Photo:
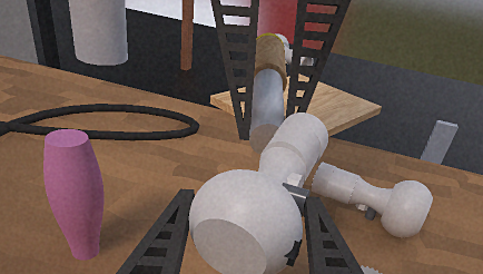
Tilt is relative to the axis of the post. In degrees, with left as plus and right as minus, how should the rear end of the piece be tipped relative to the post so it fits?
-22°
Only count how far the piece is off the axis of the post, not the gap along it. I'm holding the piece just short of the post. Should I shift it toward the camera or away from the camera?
I should shift it away from the camera.
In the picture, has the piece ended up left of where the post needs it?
No
